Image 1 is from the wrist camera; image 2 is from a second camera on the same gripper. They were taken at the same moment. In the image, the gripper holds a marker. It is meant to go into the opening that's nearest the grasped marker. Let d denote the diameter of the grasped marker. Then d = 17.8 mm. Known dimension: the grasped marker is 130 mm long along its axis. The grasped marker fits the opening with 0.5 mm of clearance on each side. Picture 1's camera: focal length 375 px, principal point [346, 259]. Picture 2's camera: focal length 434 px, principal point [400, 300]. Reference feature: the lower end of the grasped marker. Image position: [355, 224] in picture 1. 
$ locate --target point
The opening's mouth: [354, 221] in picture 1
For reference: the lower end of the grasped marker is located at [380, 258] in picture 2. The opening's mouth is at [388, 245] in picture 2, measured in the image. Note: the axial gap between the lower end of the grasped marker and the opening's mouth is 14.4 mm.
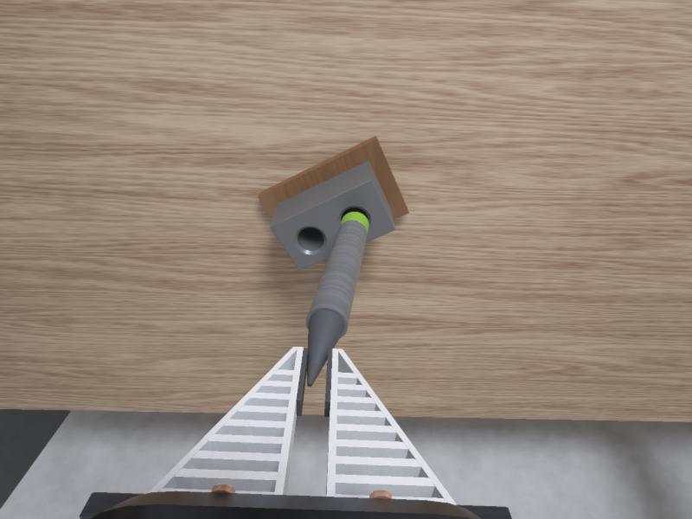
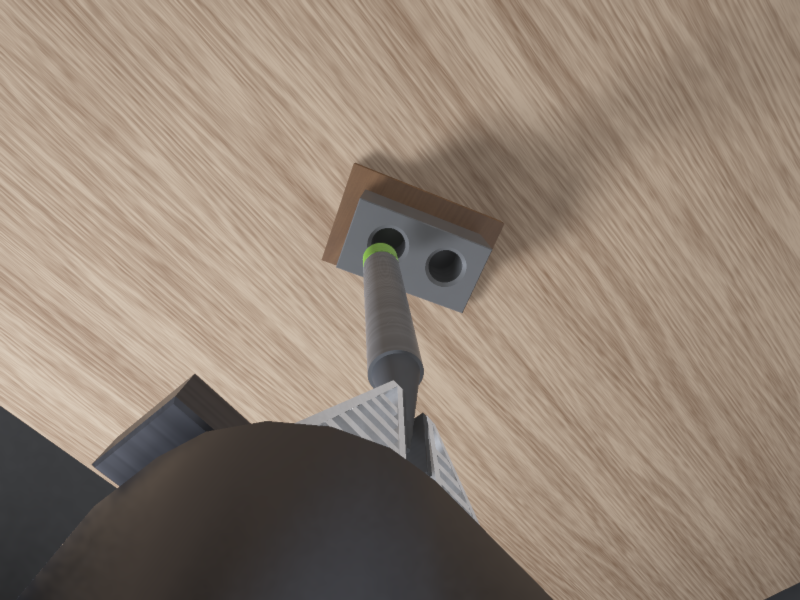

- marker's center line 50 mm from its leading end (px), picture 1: [343, 264]
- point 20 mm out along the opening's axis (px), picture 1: [355, 235]
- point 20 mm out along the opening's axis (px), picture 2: [387, 255]
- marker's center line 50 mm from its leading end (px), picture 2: [386, 303]
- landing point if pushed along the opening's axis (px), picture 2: [381, 251]
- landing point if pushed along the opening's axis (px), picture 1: [354, 214]

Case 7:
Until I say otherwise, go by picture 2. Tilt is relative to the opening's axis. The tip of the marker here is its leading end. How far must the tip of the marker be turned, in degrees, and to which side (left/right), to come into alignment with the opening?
5.1 degrees, right

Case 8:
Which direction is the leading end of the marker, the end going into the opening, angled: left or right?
left

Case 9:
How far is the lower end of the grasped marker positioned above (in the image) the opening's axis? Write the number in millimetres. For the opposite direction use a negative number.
-3

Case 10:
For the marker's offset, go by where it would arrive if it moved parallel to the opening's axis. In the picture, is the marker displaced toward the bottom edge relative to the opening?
Yes

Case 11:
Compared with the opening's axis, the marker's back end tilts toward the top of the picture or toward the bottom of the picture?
down

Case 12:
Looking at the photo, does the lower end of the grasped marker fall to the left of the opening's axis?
yes

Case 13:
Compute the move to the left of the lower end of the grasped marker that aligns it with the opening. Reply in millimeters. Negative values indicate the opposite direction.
-4
